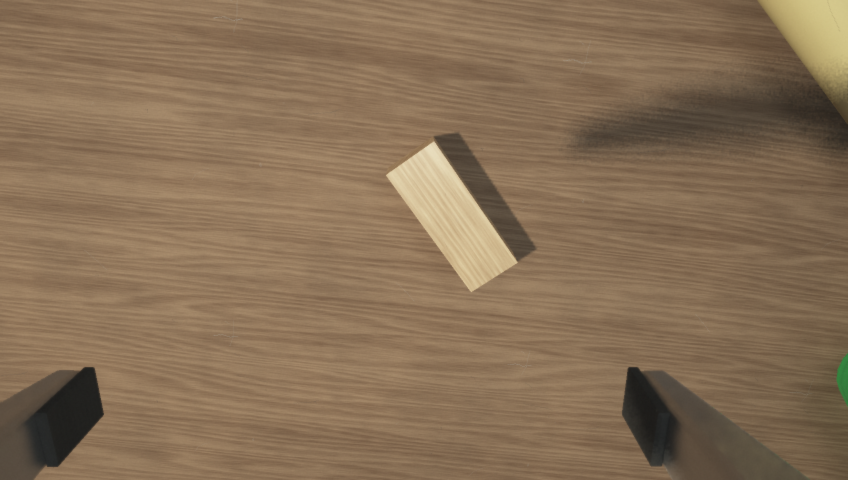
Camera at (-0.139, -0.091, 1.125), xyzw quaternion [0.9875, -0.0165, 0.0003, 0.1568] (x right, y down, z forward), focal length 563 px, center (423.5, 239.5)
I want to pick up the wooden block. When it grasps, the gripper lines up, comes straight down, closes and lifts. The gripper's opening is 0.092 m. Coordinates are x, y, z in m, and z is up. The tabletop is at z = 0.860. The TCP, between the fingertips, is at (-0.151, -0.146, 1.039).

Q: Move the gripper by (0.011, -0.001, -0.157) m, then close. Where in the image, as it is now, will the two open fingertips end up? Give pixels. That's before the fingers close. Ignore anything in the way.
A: (317, 191) and (526, 191)

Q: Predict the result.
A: The fingers miss it, and close on air.
